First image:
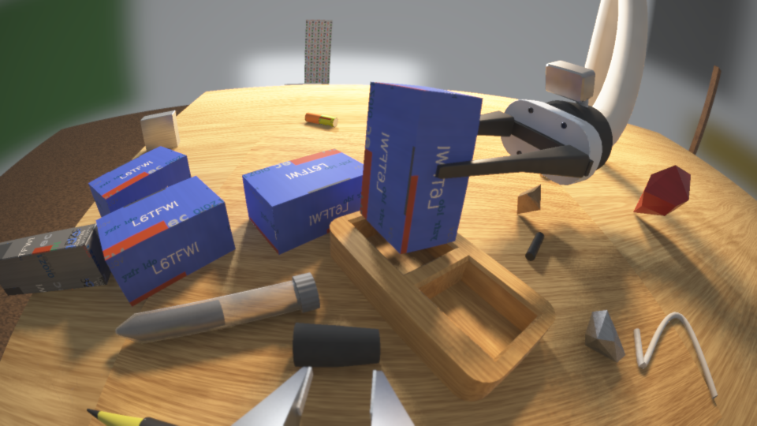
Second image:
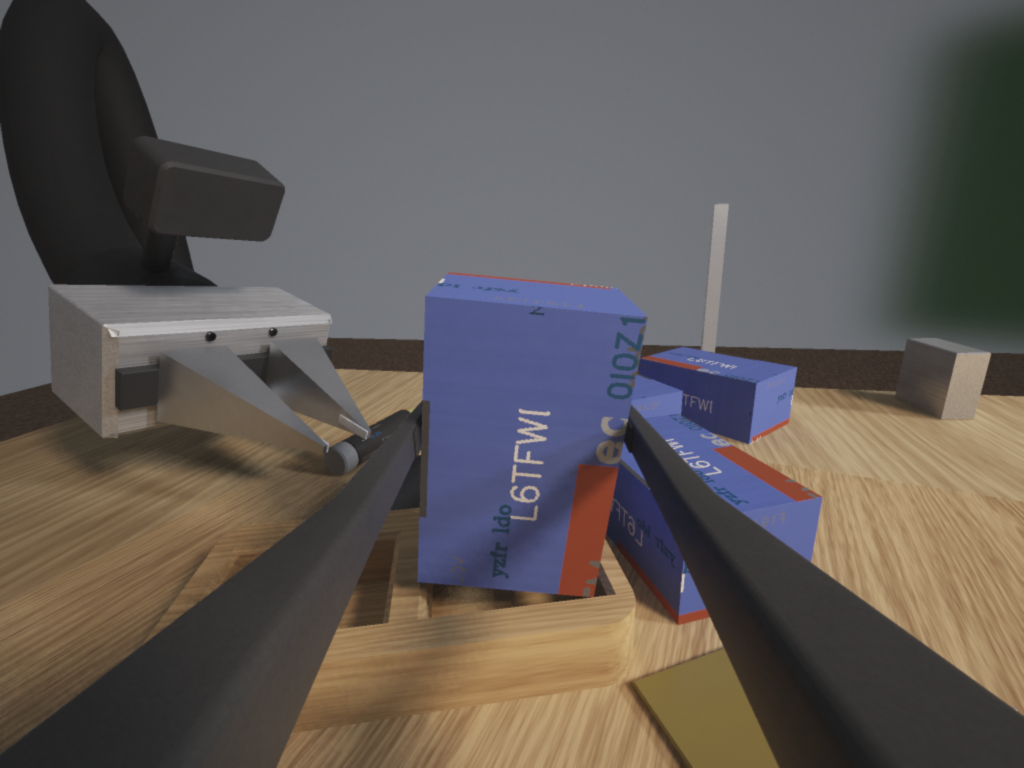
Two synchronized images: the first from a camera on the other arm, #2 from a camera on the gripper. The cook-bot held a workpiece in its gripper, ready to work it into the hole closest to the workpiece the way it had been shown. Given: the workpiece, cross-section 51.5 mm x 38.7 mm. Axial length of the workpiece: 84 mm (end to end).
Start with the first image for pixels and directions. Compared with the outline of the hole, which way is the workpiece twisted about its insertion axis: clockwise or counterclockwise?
It's twisted clockwise.
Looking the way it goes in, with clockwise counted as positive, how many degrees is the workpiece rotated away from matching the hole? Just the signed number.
+8.9
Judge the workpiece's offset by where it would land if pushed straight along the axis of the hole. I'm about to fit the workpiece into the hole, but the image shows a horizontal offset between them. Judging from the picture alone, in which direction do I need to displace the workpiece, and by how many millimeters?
Left, 1 mm.
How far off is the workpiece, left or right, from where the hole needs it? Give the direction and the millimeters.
1 mm right
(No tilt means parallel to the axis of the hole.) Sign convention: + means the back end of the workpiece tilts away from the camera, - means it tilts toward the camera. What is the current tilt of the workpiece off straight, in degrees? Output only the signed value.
+7.9
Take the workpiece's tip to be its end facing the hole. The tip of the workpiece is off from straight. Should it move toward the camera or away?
away
